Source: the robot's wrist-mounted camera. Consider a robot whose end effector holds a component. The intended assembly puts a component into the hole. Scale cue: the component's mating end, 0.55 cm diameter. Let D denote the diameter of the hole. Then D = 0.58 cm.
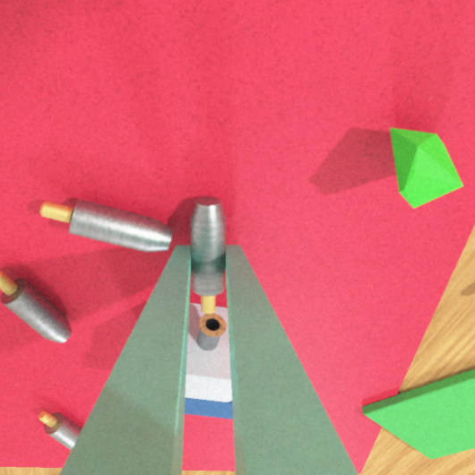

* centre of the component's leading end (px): (208, 311)
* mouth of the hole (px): (212, 324)
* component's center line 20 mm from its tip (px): (208, 265)
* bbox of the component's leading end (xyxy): [203, 308, 213, 314]
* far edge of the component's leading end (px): (209, 308)
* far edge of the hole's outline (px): (214, 318)
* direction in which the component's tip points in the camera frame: [0.00, 0.91, 0.42]
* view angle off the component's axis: 54°

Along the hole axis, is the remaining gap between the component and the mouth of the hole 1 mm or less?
no
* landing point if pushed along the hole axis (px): (204, 323)

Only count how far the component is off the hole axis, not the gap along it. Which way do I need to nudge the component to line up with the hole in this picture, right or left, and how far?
Right, 3 mm

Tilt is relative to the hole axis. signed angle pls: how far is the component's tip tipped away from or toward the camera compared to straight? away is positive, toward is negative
-15°

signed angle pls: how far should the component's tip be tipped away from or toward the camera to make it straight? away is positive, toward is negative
+15°

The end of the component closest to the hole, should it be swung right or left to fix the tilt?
It should be swung left.
